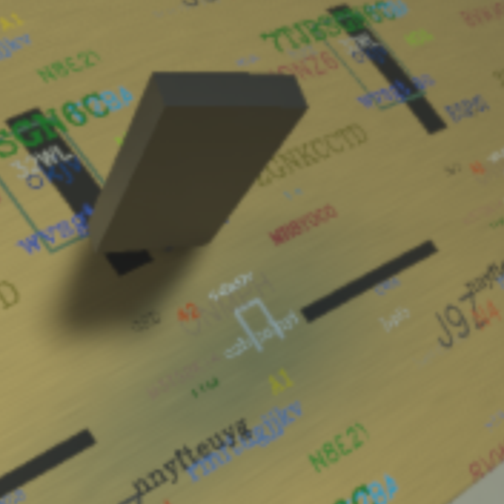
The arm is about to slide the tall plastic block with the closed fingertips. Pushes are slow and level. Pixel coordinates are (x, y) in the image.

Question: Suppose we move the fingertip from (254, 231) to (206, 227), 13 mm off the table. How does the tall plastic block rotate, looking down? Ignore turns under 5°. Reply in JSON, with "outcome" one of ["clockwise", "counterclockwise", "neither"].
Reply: {"outcome": "neither"}
